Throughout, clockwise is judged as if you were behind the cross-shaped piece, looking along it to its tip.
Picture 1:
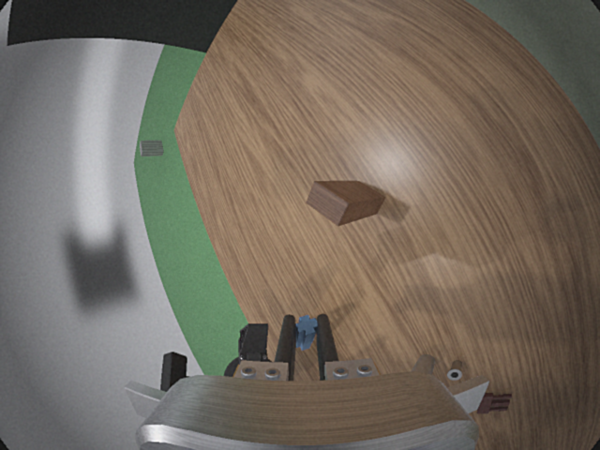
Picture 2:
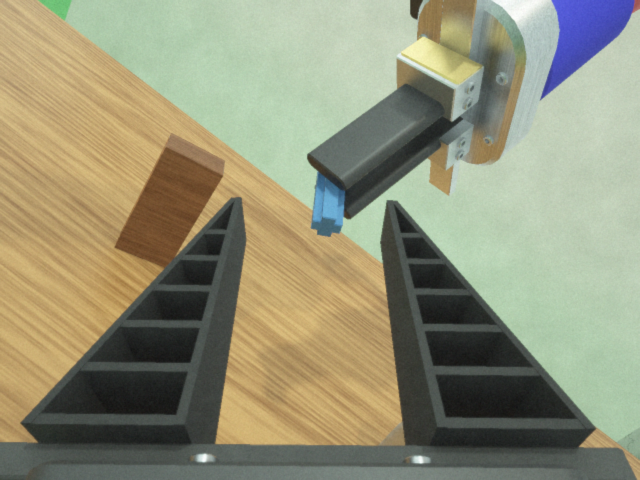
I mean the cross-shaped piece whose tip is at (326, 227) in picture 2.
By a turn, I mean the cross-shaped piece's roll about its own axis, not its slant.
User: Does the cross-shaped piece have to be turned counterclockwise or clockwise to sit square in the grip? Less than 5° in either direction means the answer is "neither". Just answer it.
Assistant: Clockwise
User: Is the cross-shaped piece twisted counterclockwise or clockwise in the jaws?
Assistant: Counterclockwise
